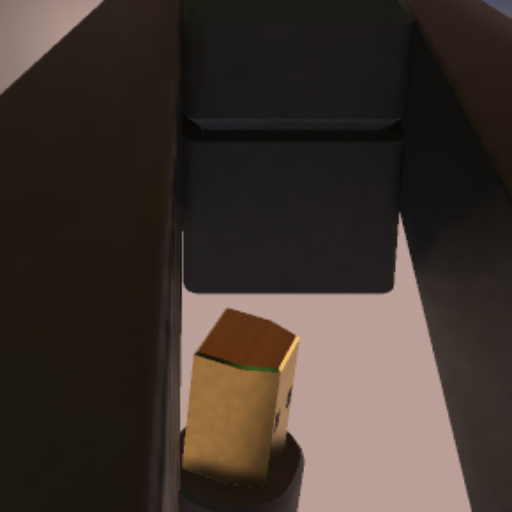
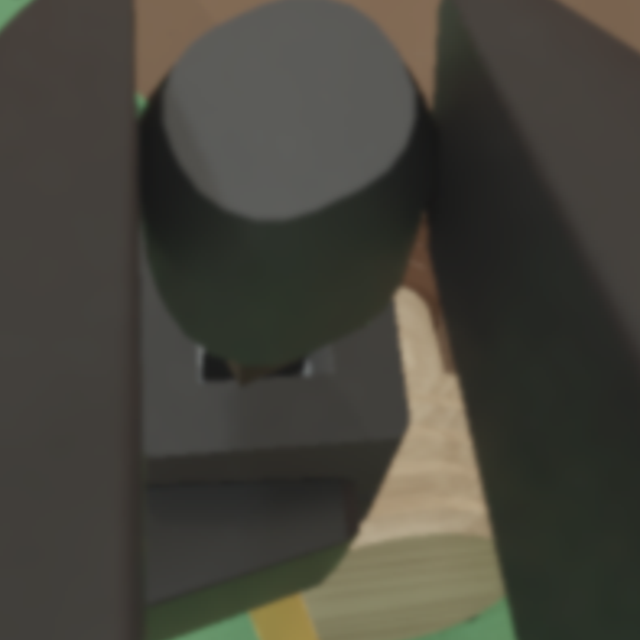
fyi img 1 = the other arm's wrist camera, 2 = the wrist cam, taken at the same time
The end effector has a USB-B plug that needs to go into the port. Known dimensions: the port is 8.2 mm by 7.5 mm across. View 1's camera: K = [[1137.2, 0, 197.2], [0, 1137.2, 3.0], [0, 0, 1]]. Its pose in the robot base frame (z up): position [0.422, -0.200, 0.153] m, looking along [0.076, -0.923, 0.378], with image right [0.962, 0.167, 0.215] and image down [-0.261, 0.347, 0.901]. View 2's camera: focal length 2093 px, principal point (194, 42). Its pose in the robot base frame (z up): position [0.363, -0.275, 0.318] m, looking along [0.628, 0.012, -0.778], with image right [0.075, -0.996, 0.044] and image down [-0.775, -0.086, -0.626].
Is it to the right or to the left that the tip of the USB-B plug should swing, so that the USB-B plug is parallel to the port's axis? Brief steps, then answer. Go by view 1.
Tip at (250, 340)
10 mm back along its center line: (238, 437)
If it were straight, that would be at (248, 432)
The difference has a component of 9.9 px to the left
At about 11.26 px/mm, that's 9.9 / 11.26 = 0.9 mm
Its back end leans asin(0.9 / 10) = 5° that way, so its tip points to the right
=> left
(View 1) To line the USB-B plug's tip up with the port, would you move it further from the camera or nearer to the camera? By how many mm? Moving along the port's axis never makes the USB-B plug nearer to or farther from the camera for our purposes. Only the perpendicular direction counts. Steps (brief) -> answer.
View 1: tip at (250, 340), port at (282, 232)
View 2: tip at (274, 300), port at (261, 319)
Let g be the gap along the axis, d the offset away from view 1's camera, and s the offset to the right in view 1
s ≈ -2.5 mm
In view 1 it looks 9.2 mm out along the axis: 0.84 g - 0.54 d - 0.01 s = 9.2
In view 2 it looks 0.5 mm across the axis (right is positive): 0.94 d - 0.35 s = 0.5
Solving: g = 10.7 mm, d = -0.4 mm
=> 0.4 mm further
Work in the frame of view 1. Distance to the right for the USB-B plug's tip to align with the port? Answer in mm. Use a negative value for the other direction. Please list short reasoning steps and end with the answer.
Tip at (250, 340), port at (282, 232)
Gap along the axis ≈ 10.6 mm
Pushed straight in, it lands at (252, 234)
Its miss has a component of 29.9 px to the left
Scale that way ≈ 12.11 px/mm
Offset = 29.9 / 12.11 = 2.5 mm
=> +2.5
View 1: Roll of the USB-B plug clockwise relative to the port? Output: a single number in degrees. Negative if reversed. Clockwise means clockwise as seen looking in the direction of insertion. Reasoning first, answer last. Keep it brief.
Across its tip, its midline runs from (210, 328) to (290, 352)
Matched to the port, that would run from (208, 336) to (292, 343)
So it's rolled about 21° anticlockwise
=> -21
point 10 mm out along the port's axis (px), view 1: (279, 332)
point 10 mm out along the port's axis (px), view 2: (272, 262)
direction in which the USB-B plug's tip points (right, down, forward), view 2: [0.02, 0.35, 0.94]
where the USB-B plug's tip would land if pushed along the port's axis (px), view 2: (262, 358)
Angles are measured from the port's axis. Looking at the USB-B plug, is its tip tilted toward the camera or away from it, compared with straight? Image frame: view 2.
away
